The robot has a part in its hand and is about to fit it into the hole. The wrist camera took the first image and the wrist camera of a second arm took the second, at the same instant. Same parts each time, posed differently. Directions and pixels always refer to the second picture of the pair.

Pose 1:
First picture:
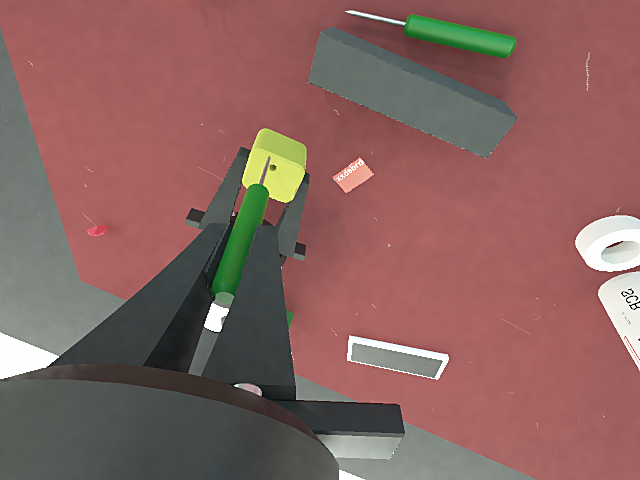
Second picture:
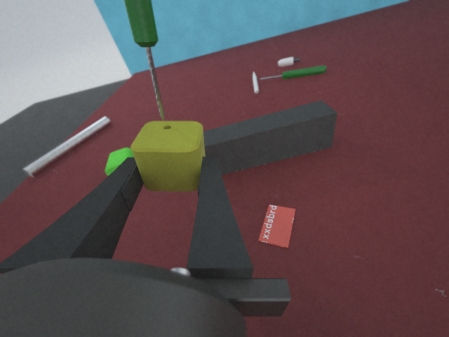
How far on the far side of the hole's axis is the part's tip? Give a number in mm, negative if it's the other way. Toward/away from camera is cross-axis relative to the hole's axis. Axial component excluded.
+7.1
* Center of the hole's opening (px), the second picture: (167, 126)
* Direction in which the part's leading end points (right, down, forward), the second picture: [0.01, 0.78, 0.63]

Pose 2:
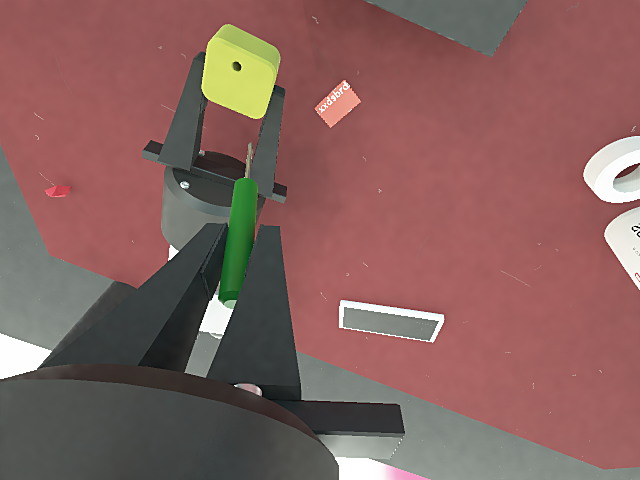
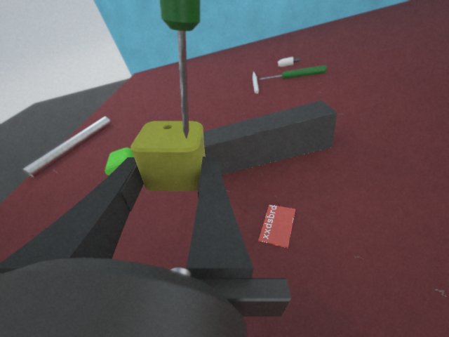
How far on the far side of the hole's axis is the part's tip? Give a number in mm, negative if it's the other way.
-30.4
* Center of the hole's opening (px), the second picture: (167, 126)
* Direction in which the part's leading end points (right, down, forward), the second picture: [-0.09, 0.74, 0.66]

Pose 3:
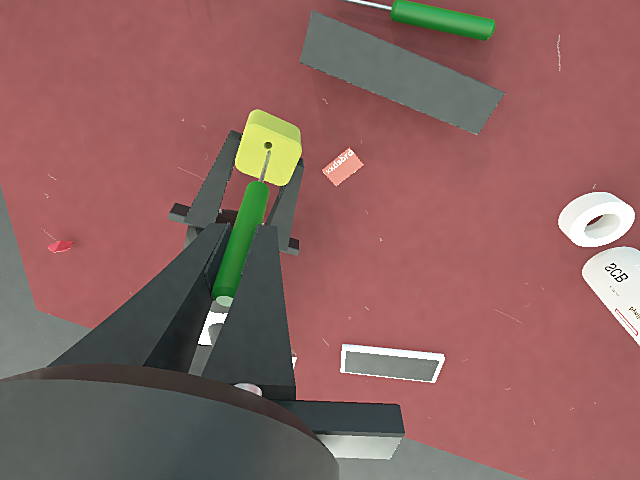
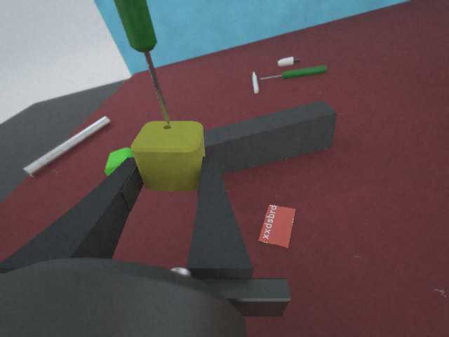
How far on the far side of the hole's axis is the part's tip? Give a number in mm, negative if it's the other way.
-1.6
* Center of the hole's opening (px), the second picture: (167, 126)
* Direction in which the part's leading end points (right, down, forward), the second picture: [0.05, 0.65, 0.76]
